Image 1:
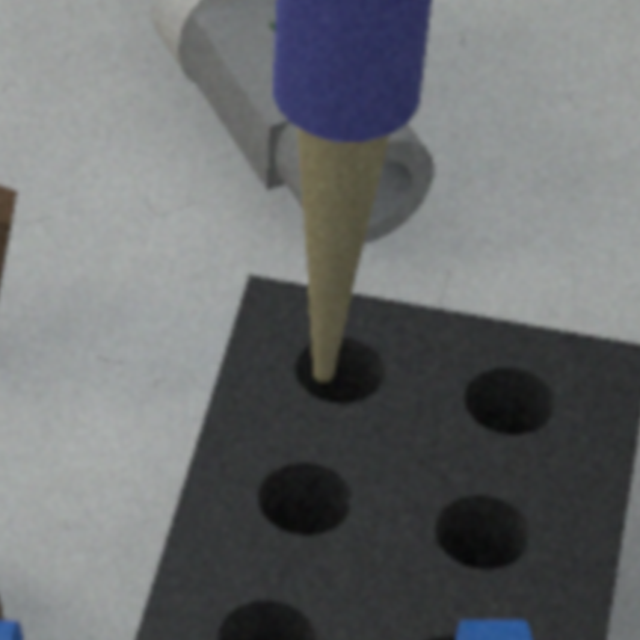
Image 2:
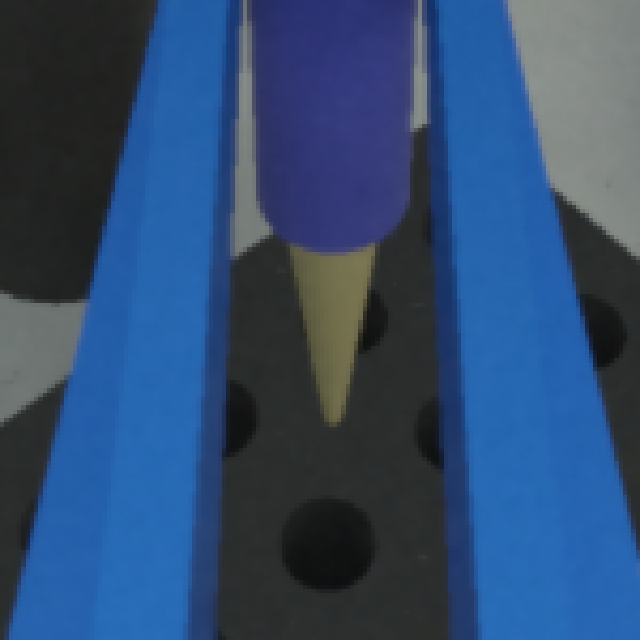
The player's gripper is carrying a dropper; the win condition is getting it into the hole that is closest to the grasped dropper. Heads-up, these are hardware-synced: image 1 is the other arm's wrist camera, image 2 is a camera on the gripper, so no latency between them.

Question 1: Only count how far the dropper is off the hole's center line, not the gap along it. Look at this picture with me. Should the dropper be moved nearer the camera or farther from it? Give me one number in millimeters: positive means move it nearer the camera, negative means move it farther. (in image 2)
+2.2 mm
